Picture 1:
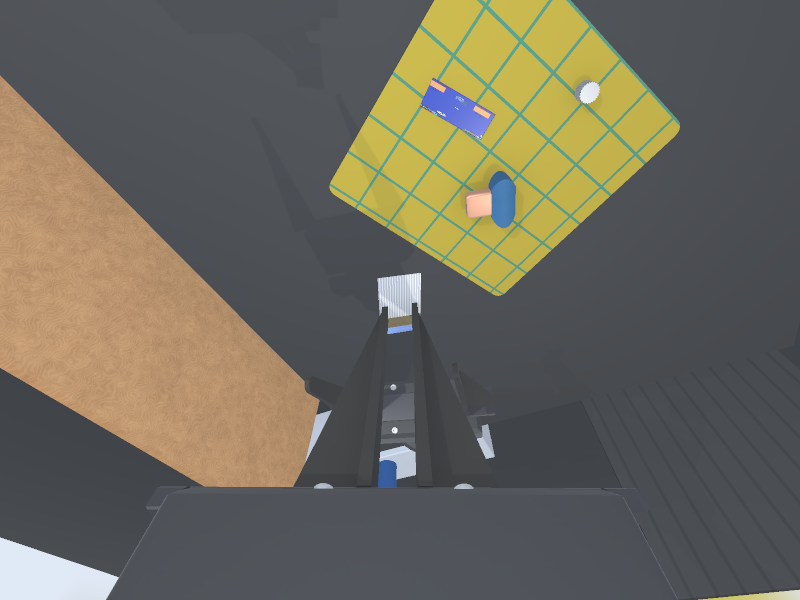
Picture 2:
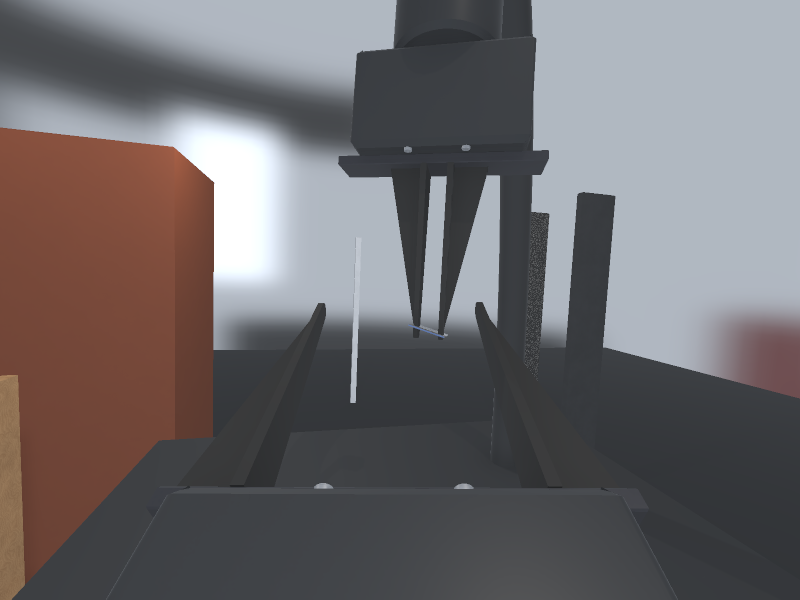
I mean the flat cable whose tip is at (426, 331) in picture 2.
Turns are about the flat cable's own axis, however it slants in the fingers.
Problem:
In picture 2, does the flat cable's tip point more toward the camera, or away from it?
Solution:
Toward

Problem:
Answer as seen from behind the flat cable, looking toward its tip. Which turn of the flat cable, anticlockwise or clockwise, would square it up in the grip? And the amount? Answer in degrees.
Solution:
14.9 degrees clockwise
